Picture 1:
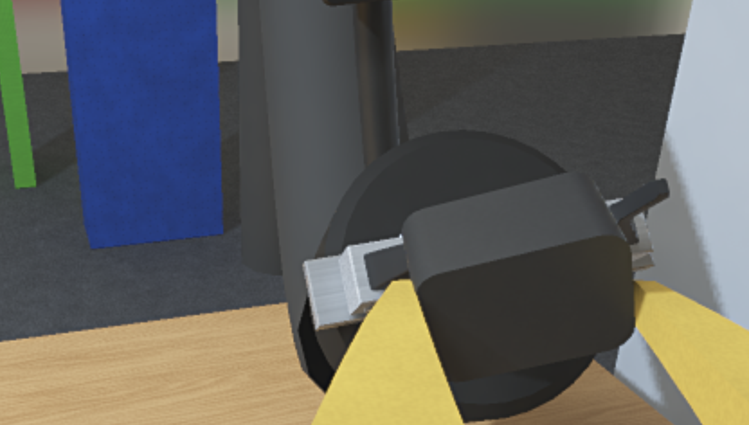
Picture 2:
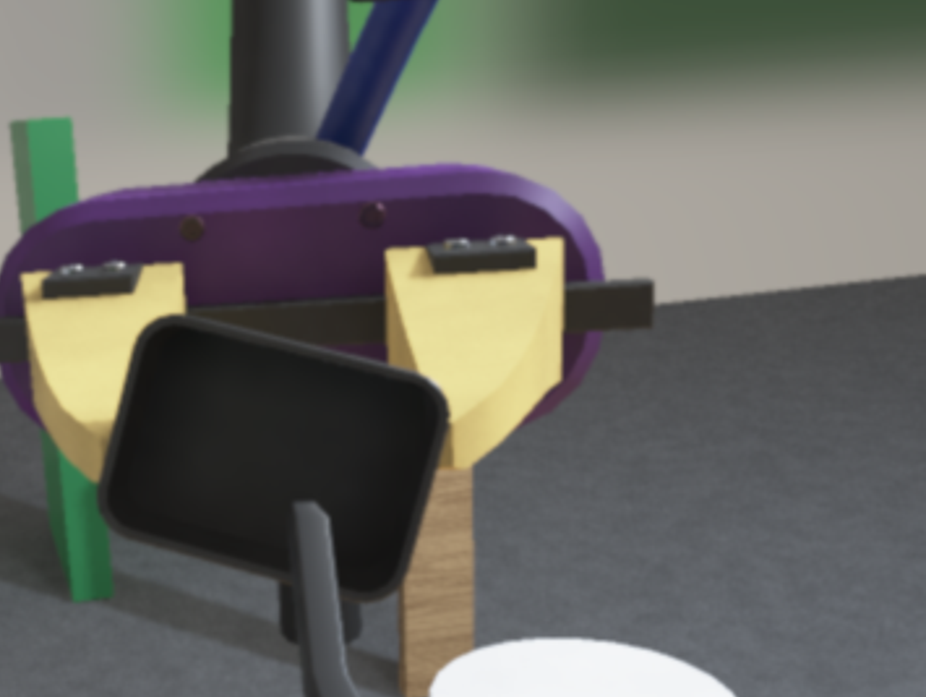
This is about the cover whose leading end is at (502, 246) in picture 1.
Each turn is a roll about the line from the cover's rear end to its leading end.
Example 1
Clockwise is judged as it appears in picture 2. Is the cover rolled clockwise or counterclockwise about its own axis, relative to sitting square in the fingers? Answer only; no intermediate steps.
clockwise
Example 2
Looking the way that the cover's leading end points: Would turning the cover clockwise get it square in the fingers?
yes
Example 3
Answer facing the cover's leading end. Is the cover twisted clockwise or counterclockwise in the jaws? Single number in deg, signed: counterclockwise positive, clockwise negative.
-17
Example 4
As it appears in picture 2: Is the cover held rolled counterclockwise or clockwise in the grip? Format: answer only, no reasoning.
clockwise
